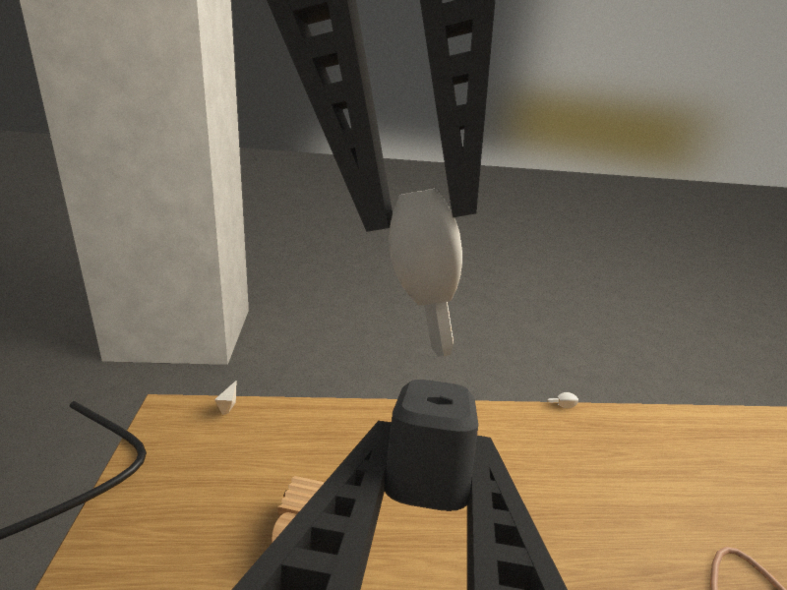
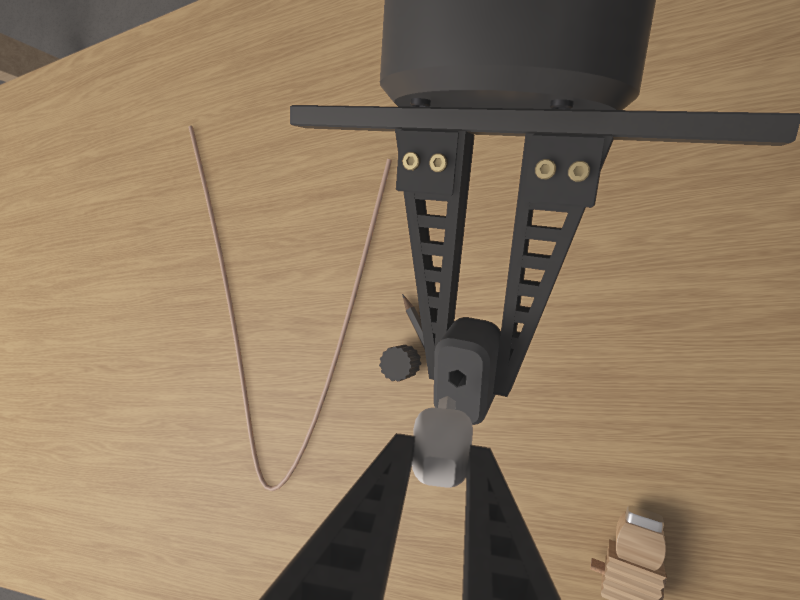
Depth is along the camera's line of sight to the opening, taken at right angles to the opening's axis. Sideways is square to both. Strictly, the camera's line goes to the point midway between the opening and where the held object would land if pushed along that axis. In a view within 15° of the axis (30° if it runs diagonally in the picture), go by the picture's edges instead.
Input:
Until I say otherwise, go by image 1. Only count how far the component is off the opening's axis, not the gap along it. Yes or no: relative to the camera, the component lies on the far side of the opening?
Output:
Yes
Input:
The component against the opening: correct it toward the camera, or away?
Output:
toward the camera
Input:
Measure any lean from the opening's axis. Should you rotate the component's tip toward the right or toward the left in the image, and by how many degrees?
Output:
Toward the left, 15.2°
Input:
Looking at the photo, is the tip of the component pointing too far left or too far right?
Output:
It's pointing too far right.
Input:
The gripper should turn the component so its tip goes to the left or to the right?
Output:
So the tip goes to the left.
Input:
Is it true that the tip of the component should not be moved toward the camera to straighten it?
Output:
No
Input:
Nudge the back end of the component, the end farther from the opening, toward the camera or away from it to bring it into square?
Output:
Away from it
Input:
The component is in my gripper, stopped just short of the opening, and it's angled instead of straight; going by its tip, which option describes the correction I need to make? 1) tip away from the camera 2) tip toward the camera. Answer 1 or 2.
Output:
2
